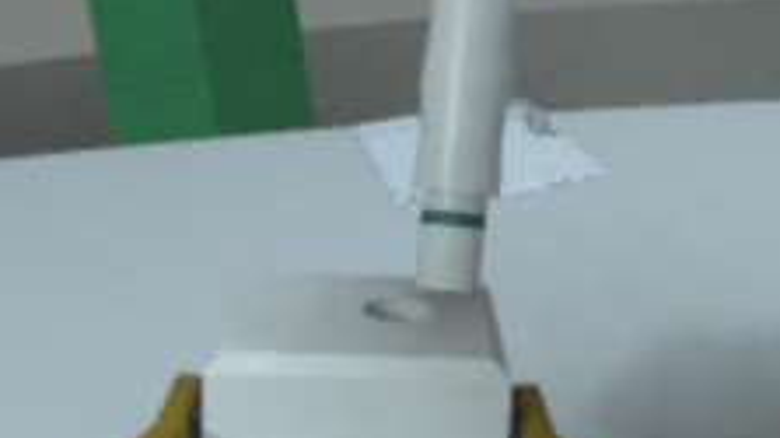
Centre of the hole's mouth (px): [397, 309]
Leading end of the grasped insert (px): [446, 290]
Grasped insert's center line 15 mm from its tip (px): [459, 150]
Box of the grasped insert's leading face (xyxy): [414, 287, 478, 293]
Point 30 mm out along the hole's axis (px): [410, 26]
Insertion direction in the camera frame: [-0.05, 0.93, 0.37]
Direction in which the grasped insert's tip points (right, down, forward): [-0.10, 0.99, 0.08]
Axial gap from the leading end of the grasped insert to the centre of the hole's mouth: 1.5 mm
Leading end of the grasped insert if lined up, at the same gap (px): [398, 296]
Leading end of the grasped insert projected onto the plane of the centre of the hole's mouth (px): [445, 303]
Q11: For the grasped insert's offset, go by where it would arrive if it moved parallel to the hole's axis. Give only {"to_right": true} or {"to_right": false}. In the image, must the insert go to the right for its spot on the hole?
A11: {"to_right": false}
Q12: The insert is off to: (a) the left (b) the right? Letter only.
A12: b
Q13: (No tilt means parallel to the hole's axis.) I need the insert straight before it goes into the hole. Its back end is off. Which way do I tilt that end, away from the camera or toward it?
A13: Toward the camera.
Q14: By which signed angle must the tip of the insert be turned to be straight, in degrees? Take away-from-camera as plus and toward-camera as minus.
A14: +17°
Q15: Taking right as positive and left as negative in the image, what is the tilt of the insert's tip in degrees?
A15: -3°
